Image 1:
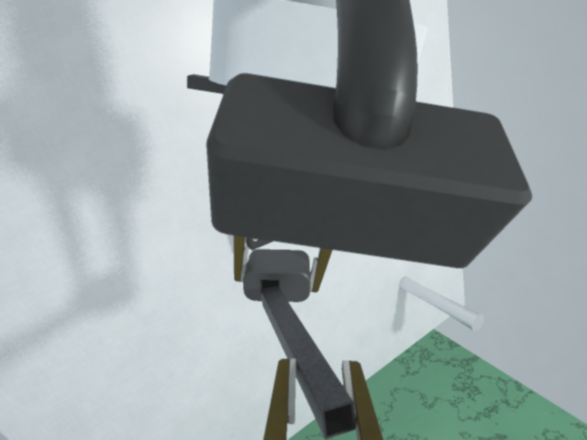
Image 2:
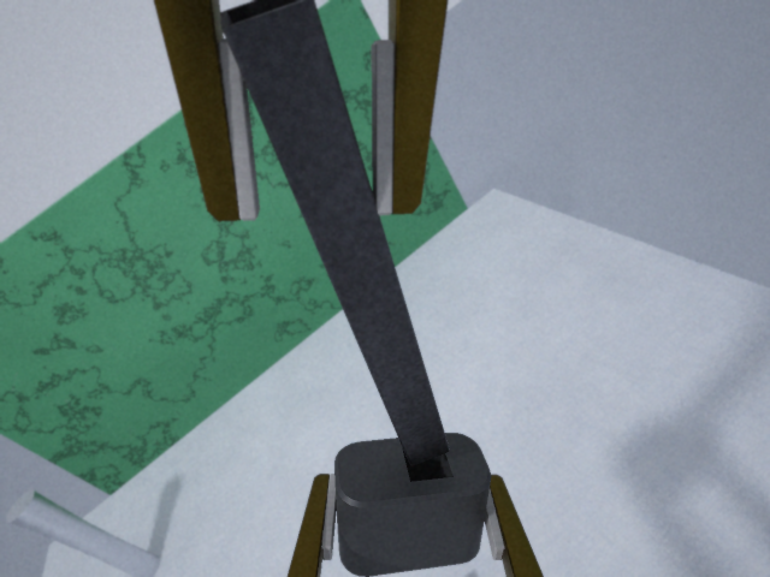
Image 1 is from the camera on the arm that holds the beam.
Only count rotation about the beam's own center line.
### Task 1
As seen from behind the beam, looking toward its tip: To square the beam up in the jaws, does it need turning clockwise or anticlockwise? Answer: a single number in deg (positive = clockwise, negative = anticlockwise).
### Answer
8
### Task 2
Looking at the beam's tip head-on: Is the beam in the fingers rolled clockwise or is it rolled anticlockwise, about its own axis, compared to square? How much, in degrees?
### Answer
8° clockwise
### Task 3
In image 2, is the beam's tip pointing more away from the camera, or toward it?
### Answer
away
